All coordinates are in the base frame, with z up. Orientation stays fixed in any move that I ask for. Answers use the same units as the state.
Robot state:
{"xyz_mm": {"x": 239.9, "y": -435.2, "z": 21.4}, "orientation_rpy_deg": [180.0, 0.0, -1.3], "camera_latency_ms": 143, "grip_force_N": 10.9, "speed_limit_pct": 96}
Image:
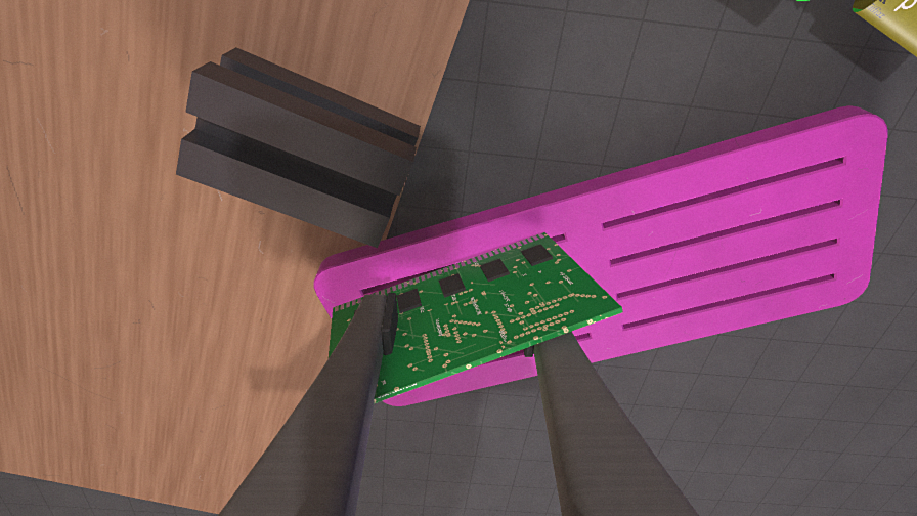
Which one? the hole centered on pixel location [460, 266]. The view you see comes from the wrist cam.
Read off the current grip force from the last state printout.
10.9 N
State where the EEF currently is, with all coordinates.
{"x": 239.9, "y": -435.2, "z": 21.4}
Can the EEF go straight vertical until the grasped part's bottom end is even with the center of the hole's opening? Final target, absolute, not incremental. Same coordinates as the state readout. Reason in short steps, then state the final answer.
Now at {"x": 239.9, "y": -435.2, "z": 21.4}
Move by {"x": 0.0, "y": 0.0, "z": -9.7}
x: 239.9 + 0.0 = 239.9
y: -435.2 + 0.0 = -435.2
z: 21.4 - 9.7 = 11.7
Final answer: {"x": 239.9, "y": -435.2, "z": 11.7}
